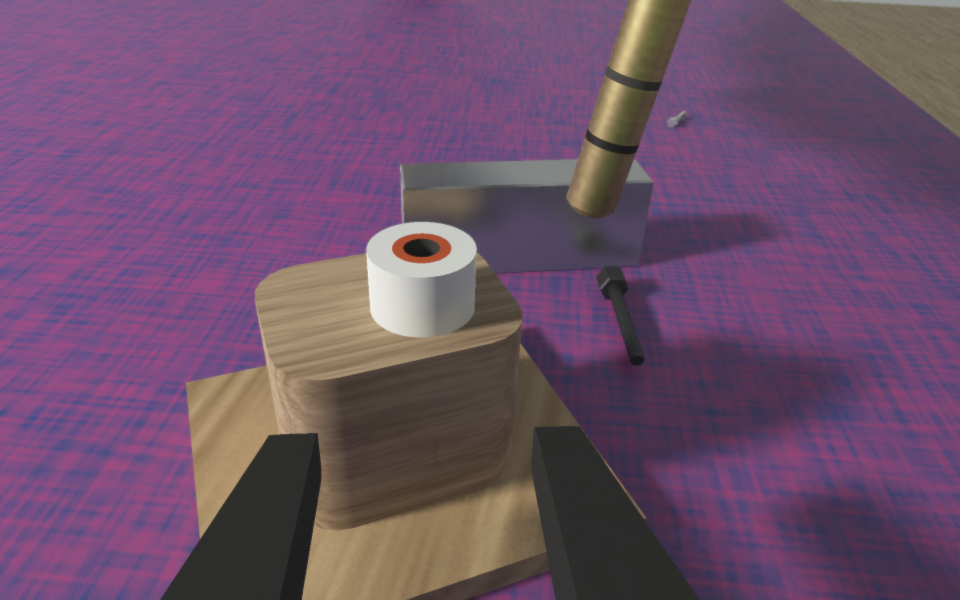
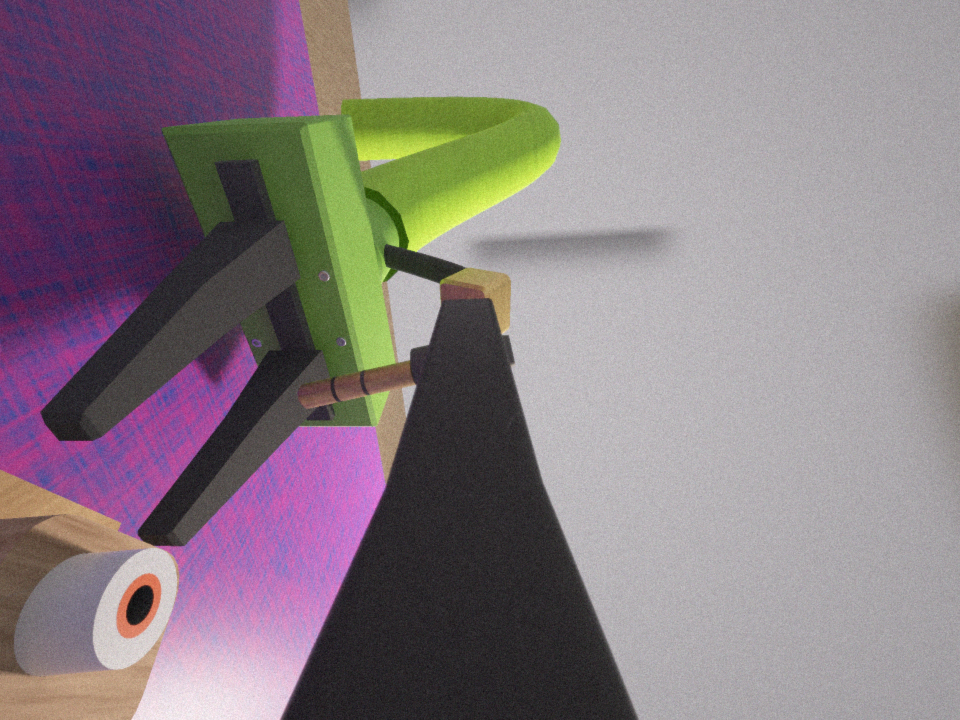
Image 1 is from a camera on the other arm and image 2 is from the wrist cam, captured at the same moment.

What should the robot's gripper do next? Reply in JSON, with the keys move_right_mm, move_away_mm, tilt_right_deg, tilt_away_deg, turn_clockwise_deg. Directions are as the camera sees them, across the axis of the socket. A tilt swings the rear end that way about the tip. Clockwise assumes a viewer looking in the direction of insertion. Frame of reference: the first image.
{"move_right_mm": -24.9, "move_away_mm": 34.8, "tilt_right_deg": -11, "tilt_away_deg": -1, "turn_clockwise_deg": 0}
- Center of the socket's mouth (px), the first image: [421, 247]
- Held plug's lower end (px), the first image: [588, 209]
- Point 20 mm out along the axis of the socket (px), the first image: [420, 147]
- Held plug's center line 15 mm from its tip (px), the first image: [627, 93]
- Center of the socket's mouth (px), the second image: [140, 604]
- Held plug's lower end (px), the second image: [302, 397]
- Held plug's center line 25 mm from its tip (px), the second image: [398, 375]
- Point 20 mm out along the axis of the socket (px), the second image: [241, 596]
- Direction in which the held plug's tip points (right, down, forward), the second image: [-0.97, 0.22, 0.07]
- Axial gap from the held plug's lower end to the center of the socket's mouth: 27.0 mm
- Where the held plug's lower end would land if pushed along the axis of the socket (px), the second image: [192, 404]
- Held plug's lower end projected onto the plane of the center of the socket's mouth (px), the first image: [566, 373]

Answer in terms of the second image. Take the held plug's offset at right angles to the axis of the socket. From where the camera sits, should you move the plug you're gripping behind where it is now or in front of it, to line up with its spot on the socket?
In front

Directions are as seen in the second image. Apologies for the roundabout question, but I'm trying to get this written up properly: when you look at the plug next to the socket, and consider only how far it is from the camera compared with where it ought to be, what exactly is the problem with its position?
It's too far from the camera
